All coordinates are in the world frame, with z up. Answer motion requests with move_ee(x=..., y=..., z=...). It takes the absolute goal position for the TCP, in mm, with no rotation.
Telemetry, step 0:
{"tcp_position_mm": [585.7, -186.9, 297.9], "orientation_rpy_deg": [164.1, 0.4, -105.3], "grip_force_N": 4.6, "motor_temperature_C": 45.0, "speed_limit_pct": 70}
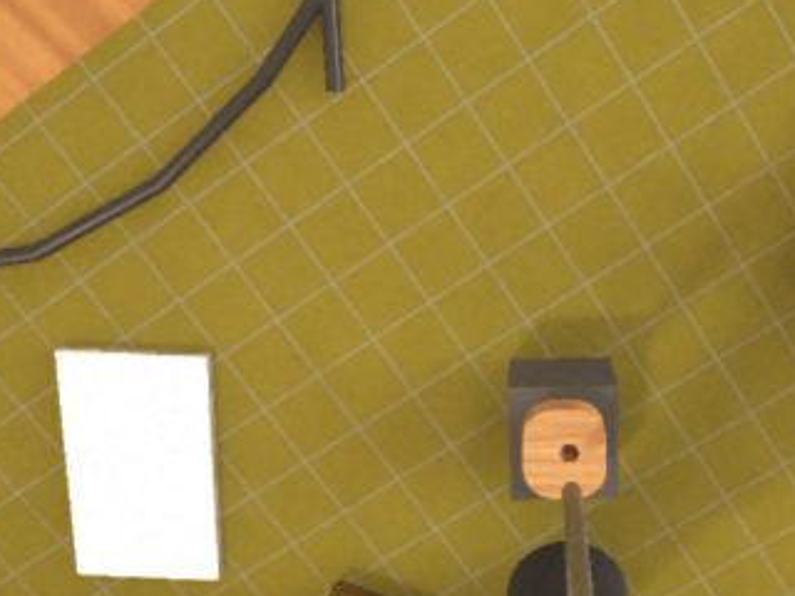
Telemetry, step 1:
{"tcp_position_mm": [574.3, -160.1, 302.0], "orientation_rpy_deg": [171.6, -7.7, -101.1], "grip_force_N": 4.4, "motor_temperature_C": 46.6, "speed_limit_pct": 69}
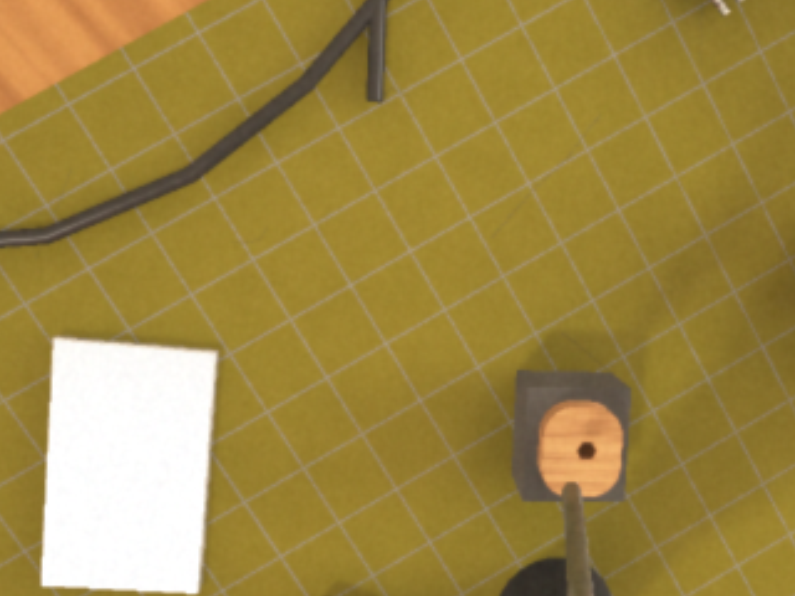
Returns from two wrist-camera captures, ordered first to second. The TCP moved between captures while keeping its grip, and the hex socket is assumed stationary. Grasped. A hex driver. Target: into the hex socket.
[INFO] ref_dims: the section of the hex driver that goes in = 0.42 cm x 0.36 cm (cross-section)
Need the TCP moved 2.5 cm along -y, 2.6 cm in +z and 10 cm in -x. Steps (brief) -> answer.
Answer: Now at [574.3, -160.1, 302.0]
Move by [-100.0, -25.0, 26.0]
x: 574.3 - 100.0 = 474.3
y: -160.1 - 25.0 = -185.1
z: 302.0 + 26.0 = 328.0
=> move_ee(x=474.3, y=-185.1, z=328.0)

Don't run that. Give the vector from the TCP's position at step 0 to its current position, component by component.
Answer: [-11.4, 26.8, 4.1]
